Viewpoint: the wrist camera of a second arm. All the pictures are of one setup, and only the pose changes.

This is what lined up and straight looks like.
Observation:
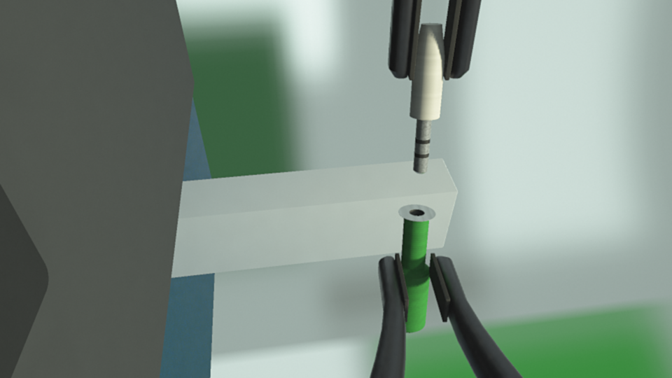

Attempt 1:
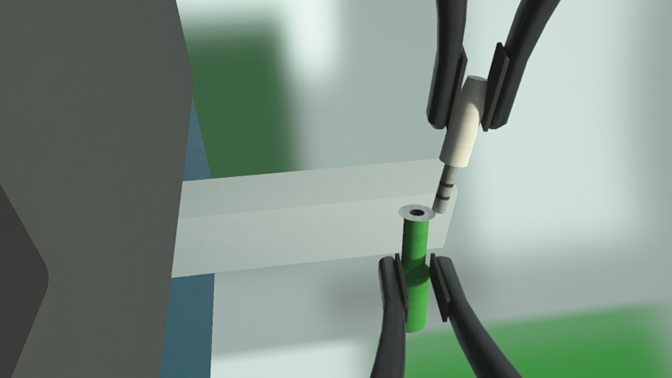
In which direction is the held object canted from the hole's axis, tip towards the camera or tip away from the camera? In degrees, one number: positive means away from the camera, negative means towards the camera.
0
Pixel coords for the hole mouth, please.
[416, 212]
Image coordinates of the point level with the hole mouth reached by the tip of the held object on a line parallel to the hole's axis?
[438, 212]
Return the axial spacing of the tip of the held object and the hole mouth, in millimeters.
0.4 mm

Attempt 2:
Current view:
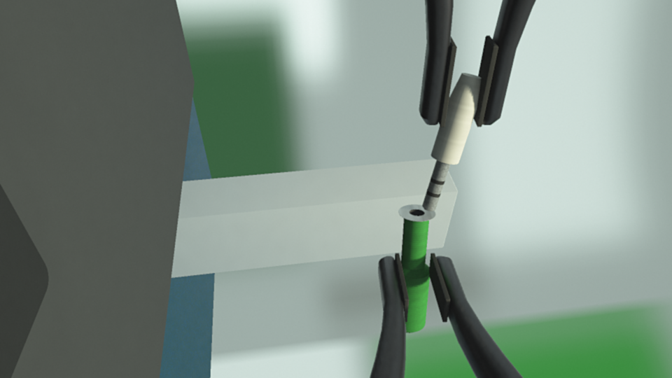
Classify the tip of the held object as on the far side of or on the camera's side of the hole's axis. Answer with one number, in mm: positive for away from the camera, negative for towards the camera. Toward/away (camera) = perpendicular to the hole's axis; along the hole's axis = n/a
0.9
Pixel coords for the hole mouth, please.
[416, 212]
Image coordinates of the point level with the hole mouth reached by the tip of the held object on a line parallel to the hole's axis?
[428, 212]
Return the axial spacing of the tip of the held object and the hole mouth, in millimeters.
0.9 mm

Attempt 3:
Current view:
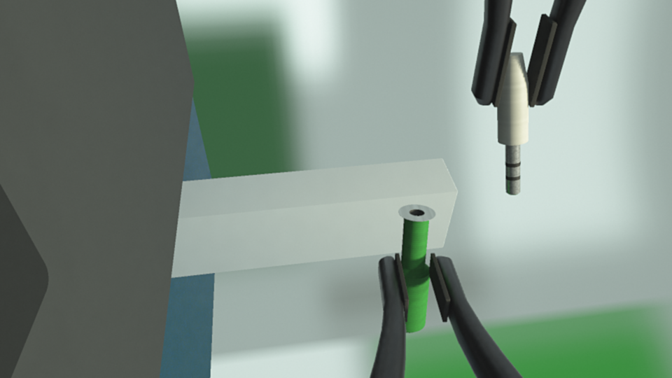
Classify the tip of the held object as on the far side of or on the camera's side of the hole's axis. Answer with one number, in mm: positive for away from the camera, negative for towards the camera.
7.6
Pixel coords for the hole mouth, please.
[416, 212]
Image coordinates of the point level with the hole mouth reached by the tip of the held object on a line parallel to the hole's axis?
[510, 211]
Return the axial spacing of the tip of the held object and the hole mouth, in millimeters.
5.1 mm

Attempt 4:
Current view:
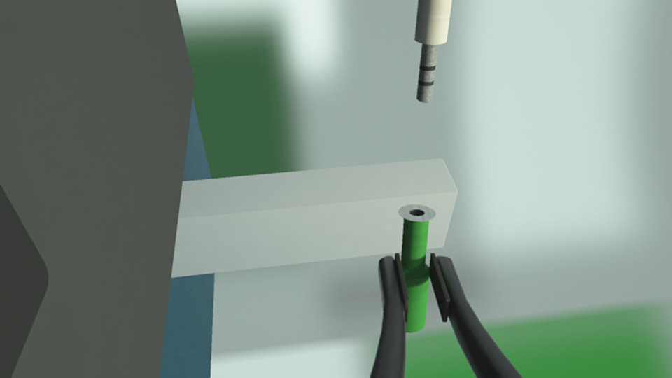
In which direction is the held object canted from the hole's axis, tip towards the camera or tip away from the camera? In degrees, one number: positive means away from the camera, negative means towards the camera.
8
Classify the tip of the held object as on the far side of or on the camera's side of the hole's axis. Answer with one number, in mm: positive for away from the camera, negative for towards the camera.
1.6
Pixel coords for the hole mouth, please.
[416, 212]
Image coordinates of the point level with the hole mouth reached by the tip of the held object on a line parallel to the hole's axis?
[415, 209]
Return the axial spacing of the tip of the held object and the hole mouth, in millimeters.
28.3 mm
